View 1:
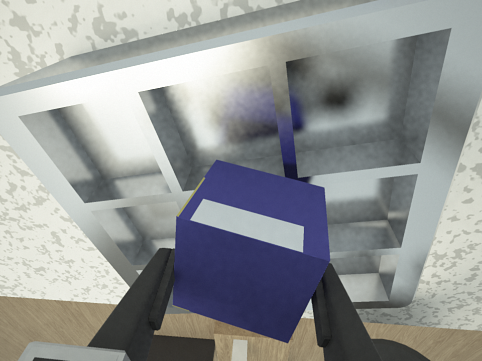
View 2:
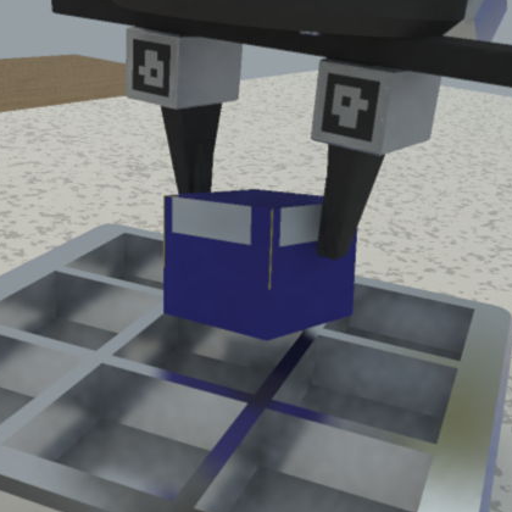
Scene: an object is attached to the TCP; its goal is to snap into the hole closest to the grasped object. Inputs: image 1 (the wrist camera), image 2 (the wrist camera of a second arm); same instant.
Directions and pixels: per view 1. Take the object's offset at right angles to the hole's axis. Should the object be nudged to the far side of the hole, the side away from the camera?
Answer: Yes
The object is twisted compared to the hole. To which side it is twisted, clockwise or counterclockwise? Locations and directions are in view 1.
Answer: Clockwise
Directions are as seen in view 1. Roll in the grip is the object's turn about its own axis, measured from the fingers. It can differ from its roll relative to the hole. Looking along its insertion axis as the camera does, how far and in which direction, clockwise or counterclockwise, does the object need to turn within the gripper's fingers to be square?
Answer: It needs to turn 6.6° counterclockwise in the fingers.
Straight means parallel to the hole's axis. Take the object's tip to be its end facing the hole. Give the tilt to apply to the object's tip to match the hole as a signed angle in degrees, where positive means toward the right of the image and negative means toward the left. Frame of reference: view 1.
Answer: -8.7°
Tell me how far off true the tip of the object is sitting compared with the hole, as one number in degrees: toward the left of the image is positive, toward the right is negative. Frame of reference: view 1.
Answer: -8.7°
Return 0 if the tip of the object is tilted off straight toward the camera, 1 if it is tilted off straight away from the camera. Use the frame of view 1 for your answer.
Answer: 1
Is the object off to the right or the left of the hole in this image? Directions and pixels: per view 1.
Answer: The right
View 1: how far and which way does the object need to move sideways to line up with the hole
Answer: 4.7 mm left
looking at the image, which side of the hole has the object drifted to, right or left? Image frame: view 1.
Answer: right
